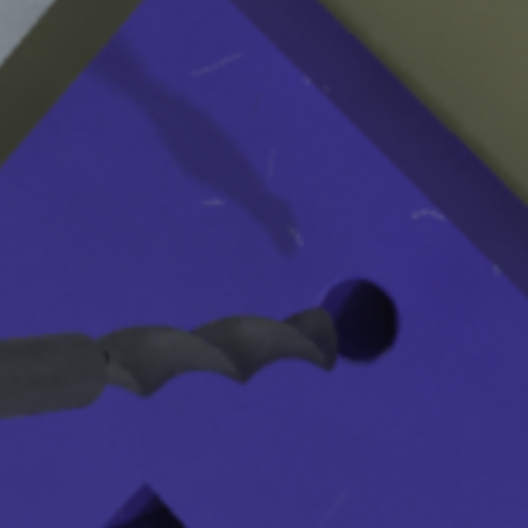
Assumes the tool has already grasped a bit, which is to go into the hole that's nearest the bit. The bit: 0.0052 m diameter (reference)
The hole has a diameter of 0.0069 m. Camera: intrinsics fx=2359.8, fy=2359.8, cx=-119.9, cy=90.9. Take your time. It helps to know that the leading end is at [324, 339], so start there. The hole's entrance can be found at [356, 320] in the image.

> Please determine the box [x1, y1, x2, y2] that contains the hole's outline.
[317, 279, 395, 361]
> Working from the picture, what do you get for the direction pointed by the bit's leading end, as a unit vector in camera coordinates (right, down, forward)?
[0.64, 0.02, 0.77]
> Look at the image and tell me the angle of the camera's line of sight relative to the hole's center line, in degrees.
20.7°
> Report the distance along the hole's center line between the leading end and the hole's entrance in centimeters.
1.12 cm
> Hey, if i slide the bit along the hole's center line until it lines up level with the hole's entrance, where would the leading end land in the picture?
[372, 326]
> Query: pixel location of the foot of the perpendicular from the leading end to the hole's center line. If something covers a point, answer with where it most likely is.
[307, 333]
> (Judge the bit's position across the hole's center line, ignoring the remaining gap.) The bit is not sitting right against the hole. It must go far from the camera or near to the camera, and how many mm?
Far from the camera, by 1.2 mm.
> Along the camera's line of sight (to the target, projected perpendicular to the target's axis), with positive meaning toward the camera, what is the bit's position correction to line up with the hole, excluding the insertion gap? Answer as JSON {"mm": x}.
{"mm": -1.2}
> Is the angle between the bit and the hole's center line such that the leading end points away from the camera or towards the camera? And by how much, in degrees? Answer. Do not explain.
Towards, 7.7°
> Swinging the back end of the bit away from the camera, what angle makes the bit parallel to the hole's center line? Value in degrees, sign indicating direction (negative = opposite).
-7.7
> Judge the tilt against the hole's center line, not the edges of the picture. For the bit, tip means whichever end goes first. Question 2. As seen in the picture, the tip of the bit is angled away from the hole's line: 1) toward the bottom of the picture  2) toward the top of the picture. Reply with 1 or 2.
1
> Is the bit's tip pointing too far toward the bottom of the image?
Yes
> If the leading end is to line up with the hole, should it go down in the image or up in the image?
Up
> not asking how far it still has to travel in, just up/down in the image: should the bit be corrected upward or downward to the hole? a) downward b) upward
b
